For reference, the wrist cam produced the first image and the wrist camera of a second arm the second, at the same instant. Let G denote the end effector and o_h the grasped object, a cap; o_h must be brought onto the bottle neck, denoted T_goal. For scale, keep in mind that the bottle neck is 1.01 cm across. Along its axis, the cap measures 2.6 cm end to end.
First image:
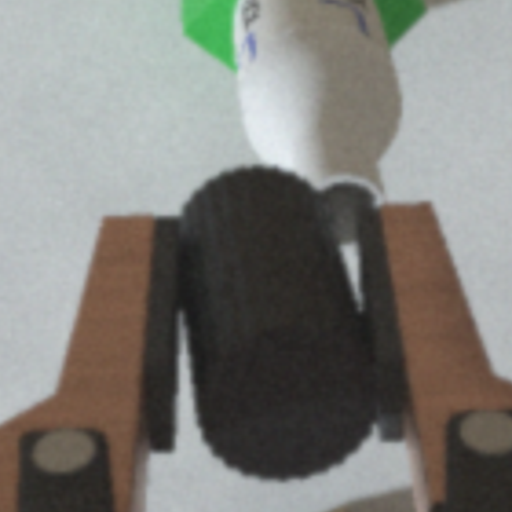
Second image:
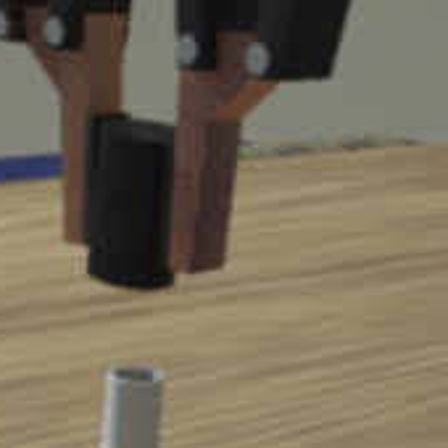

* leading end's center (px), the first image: (253, 234)
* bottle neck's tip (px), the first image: (344, 213)
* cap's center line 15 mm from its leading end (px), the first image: (273, 325)
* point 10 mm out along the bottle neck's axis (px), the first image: (355, 266)
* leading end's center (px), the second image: (130, 276)
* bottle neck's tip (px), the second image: (136, 374)
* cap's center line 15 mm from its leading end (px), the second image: (140, 193)
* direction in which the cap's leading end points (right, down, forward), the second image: [-0.12, 0.86, 0.49]
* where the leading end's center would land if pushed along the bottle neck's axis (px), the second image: (125, 351)
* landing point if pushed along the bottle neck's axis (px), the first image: (245, 161)

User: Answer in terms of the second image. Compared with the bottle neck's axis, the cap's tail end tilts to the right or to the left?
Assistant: right

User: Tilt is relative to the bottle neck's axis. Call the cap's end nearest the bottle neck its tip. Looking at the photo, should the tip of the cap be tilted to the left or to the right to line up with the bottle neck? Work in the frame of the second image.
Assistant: To the right.

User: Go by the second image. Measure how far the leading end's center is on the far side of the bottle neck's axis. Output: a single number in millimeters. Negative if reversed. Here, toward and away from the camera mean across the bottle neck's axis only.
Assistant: 12.9

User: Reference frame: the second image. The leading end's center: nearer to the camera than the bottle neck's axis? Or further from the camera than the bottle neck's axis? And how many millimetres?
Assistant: 12.9 mm further

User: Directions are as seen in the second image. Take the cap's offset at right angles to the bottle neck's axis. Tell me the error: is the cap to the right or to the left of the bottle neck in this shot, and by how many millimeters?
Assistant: To the left, 2.3 millimeters

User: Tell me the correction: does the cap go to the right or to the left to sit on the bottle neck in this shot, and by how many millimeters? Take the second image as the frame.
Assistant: To the right, 2.3 millimeters

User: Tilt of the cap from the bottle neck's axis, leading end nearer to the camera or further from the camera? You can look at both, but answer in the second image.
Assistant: further
